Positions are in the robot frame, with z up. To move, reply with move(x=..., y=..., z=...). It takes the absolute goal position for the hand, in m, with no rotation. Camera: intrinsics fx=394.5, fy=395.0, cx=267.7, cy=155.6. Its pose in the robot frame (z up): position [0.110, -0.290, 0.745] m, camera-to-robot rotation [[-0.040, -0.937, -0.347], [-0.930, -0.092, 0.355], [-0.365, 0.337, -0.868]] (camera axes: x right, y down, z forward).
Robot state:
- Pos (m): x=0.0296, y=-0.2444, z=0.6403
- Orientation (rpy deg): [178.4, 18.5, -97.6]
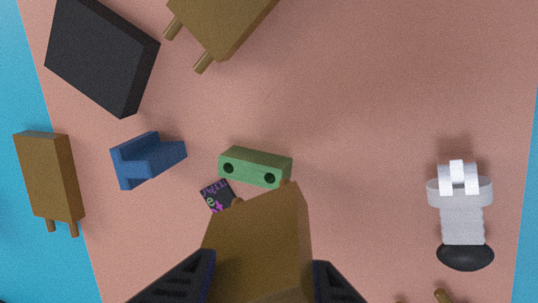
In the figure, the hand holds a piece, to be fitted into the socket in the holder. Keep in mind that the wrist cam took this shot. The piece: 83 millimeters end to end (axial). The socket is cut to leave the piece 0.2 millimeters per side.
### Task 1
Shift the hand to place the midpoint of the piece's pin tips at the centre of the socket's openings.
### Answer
move(x=0.0283, y=-0.2268, z=0.6164)

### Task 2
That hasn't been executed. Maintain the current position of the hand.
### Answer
move(x=0.0296, y=-0.2444, z=0.6403)

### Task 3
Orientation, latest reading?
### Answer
[178.4, 18.5, -97.6]
